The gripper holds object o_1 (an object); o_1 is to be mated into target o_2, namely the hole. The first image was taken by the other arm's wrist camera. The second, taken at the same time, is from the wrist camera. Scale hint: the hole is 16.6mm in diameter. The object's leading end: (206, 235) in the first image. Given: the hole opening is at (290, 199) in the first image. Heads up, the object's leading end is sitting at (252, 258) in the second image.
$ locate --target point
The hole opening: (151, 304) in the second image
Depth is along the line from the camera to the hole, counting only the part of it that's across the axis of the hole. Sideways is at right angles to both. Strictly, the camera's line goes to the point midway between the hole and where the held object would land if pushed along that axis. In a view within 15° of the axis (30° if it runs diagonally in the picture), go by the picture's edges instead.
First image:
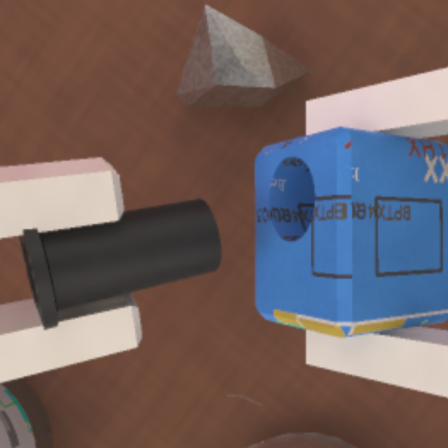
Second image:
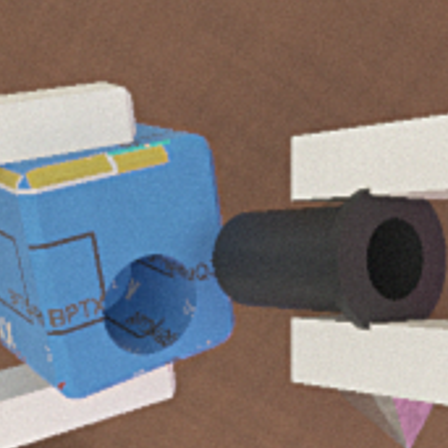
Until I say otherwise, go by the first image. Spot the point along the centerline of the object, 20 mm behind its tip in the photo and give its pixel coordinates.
(98, 257)
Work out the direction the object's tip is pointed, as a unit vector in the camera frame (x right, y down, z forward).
[0.82, -0.20, 0.54]
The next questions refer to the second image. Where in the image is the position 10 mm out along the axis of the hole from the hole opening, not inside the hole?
(183, 321)
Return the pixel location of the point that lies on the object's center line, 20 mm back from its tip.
(338, 259)
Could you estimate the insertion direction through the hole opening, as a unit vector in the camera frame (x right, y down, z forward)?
[-0.64, -0.20, 0.74]
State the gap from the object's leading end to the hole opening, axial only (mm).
11.9
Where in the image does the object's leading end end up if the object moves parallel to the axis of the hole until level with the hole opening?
(211, 243)
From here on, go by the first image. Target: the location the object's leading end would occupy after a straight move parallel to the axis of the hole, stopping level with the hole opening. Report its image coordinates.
(259, 235)
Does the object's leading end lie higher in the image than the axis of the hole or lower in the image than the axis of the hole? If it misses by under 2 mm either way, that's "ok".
Lower
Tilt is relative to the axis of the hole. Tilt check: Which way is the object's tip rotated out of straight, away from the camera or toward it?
The tip is rotated 4° toward the camera.
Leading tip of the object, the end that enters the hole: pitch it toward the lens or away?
Away
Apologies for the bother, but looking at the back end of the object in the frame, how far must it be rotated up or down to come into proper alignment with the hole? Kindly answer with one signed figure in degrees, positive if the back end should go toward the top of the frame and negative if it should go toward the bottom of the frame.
+11°
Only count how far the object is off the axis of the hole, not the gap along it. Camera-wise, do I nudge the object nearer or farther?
nearer
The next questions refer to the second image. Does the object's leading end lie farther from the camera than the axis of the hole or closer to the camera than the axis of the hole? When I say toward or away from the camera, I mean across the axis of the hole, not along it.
Farther
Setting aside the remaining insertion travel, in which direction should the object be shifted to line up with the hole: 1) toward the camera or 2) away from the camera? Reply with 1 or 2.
1
